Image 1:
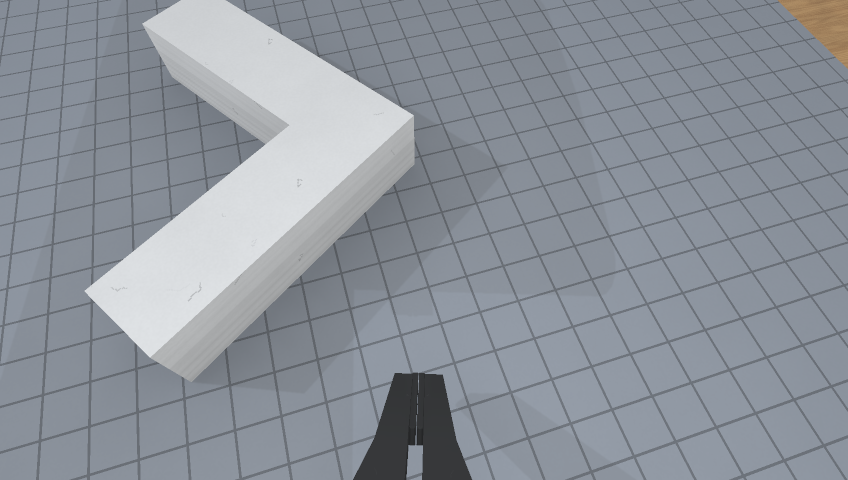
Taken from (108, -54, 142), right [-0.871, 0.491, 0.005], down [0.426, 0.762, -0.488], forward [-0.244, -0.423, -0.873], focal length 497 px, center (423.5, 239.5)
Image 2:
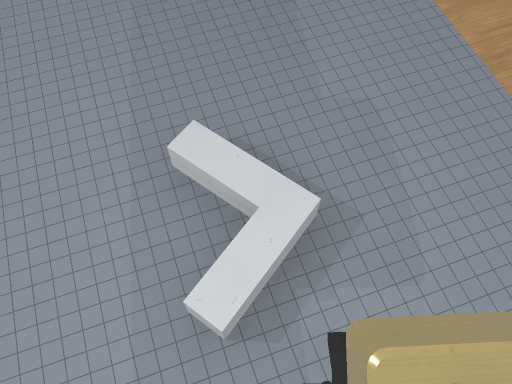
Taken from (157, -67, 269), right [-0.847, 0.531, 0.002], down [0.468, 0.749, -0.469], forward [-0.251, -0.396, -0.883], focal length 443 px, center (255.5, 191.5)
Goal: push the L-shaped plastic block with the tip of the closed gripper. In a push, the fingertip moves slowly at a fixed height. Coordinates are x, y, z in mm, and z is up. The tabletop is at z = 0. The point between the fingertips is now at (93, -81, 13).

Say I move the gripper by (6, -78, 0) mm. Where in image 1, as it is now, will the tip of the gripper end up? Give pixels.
(284, 174)

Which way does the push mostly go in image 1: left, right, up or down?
up

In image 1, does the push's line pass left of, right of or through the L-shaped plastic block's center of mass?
Through it

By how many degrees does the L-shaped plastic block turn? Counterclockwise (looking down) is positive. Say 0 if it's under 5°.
0
